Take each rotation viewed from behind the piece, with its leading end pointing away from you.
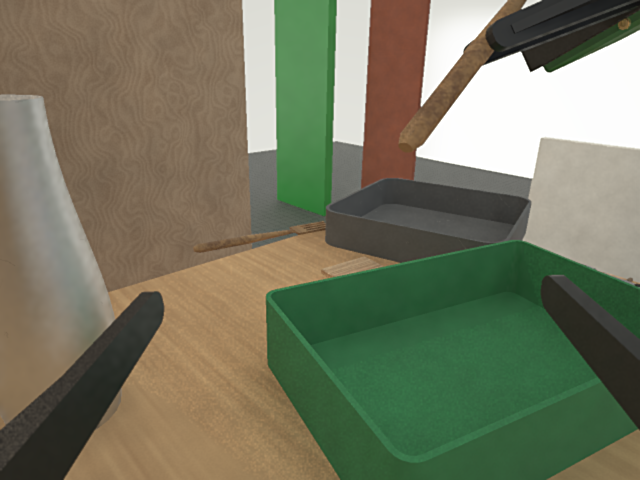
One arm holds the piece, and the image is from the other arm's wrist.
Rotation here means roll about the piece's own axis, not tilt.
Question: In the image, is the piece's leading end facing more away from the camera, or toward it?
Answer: toward
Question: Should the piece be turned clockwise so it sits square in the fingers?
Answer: yes
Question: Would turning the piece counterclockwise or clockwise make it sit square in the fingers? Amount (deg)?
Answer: 14° clockwise
